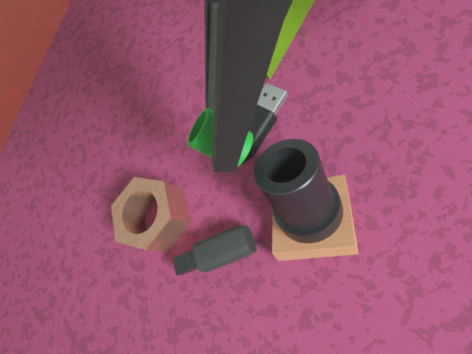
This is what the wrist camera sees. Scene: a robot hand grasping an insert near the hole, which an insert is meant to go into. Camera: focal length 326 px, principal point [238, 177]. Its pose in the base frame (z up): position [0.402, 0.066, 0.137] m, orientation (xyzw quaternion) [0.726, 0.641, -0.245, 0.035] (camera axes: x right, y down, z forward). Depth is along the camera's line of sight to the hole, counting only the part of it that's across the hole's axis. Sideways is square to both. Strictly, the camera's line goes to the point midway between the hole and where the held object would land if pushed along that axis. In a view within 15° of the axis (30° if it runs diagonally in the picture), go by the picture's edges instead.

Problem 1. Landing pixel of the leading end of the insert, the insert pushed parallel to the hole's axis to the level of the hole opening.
[248, 161]

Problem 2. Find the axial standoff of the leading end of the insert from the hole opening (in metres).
0.007 m

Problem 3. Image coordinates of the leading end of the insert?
[240, 150]

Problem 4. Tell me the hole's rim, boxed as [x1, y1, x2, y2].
[264, 147, 306, 182]

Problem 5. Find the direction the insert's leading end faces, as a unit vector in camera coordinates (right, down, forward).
[0.82, 0.41, 0.39]

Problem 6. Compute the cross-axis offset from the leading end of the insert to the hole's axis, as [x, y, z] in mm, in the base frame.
[4.4, 13.4, 1.5]

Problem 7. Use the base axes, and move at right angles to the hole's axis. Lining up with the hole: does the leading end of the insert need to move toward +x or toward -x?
+x

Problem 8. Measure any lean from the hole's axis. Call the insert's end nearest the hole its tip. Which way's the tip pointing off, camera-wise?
Toward the camera.

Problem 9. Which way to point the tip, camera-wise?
Away from the camera.

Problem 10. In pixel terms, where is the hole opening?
[284, 164]

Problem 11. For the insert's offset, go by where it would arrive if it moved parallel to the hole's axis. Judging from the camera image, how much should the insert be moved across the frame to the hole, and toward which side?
10 mm toward the right

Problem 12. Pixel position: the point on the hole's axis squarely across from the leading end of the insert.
[278, 152]

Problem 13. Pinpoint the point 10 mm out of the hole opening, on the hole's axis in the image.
[275, 146]

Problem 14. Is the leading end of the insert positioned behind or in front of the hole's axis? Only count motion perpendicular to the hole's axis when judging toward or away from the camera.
behind

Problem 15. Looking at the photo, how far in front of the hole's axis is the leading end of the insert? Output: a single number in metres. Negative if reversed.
-0.010

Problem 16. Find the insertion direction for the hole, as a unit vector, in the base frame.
[0.31, 0.00, -0.95]

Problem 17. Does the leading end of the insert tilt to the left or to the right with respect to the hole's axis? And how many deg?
right, 28 degrees

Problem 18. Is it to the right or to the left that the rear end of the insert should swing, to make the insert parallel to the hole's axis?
right

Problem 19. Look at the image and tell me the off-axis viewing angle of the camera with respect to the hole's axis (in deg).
40 degrees
